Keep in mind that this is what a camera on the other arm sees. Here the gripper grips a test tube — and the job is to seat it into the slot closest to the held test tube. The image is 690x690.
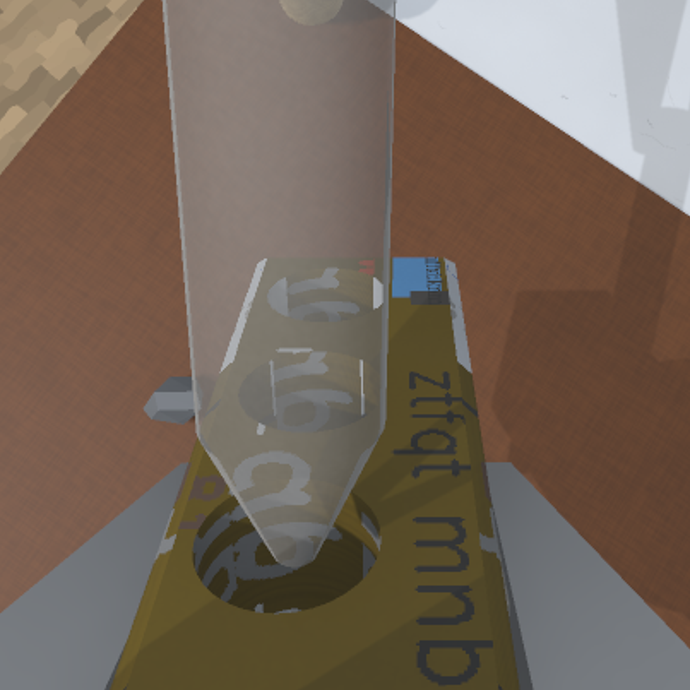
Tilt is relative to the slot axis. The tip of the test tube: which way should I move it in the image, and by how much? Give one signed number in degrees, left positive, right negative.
-2°

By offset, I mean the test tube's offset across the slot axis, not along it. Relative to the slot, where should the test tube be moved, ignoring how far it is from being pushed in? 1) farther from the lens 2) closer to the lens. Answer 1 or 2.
1

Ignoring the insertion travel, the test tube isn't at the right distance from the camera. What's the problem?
It's too close to the camera.

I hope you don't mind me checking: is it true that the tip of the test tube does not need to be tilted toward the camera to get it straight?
Yes

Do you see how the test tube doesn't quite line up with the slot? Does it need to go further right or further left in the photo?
It needs to go further left.

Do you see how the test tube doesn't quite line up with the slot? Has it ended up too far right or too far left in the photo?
It's ended up too far right.
